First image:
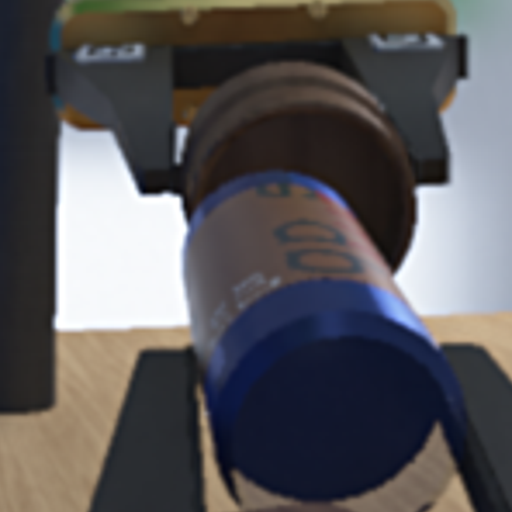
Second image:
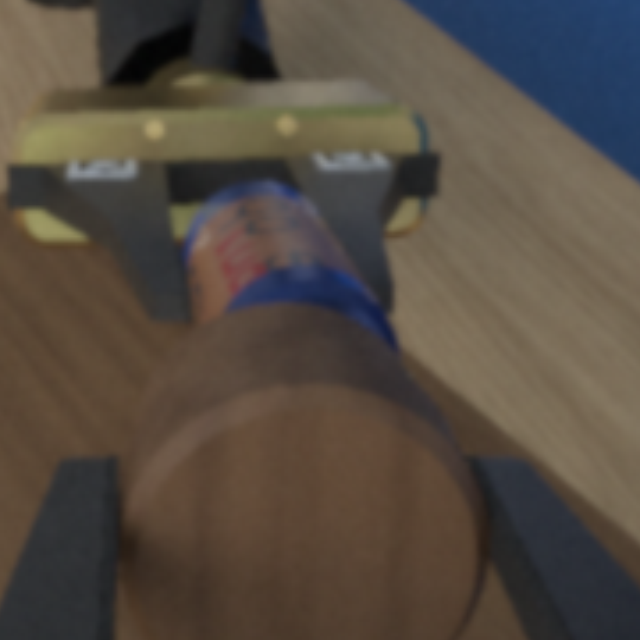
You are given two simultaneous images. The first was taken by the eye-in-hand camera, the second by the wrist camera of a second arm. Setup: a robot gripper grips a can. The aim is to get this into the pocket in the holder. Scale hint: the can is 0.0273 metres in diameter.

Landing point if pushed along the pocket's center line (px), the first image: (261, 216)

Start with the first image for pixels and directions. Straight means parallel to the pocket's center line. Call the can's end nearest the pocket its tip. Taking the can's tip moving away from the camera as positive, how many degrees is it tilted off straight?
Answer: -2°

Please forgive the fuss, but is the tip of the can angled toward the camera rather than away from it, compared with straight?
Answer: Yes
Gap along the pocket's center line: 20.5 mm
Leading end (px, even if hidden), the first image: (270, 256)
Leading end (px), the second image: (312, 372)
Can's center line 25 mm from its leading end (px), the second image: (283, 310)
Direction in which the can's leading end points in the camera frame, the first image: [-0.05, -0.18, 0.98]
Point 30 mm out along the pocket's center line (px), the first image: (324, 275)
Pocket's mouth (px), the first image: (303, 214)

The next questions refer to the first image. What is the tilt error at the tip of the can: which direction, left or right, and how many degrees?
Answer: Left, 3°
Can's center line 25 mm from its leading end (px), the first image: (295, 321)

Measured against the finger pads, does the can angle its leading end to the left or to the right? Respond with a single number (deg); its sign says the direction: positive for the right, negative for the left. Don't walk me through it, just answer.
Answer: -3
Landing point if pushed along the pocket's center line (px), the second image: (331, 438)
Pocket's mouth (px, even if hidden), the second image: (278, 437)
